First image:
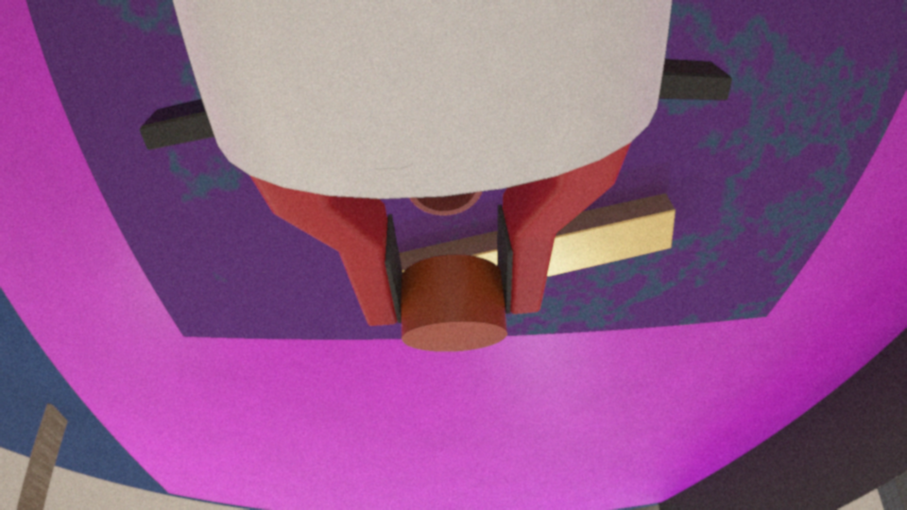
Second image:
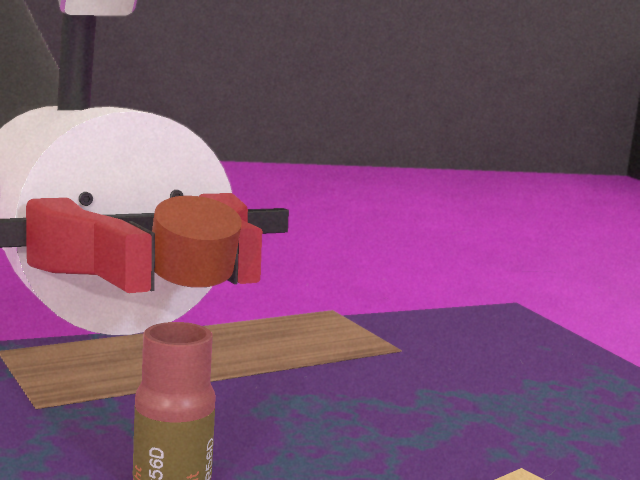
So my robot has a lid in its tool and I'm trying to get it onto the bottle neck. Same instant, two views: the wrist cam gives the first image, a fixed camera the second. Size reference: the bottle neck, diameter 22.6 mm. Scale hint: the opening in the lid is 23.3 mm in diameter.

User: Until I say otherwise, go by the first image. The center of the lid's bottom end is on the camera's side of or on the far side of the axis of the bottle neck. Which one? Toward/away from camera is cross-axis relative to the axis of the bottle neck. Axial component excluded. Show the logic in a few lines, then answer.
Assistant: The first image: leading end at [451, 276], bottle neck at [445, 187]
The second image: leading end at [191, 264], bottle neck at [178, 333]
Let g be the gap along the axis, d the offset away from the first image's camera, and s the offset to the right in the first image
s ≈ -0.2 mm
In the first image it looks 23.4 mm out along the axis: 0.62 g + 0.78 d = 23.4
In the second image it looks 21.5 mm out along the axis: 0.94 g - 0.32 d + 0.13 s = 21.5
Solving: g = 26.1 mm, d = 9.3 mm
Final answer: far side

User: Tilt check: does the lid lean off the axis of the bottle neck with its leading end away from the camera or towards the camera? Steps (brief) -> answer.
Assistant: If it were straight, the lid would be seen about 49° from end-on
It's seen about 66° from end-on
Its back end leans 66 - 49 = 17° away from the camera, so its leading end points towards the camera
Final answer: towards
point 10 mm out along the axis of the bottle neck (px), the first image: [446, 209]
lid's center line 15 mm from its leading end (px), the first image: [454, 330]
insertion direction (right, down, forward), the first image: [-0.05, -0.72, 0.69]
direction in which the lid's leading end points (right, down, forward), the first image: [-0.04, -0.89, 0.44]
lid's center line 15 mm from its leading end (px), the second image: [197, 223]
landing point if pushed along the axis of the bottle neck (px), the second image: [187, 342]
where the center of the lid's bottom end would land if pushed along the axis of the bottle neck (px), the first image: [446, 210]
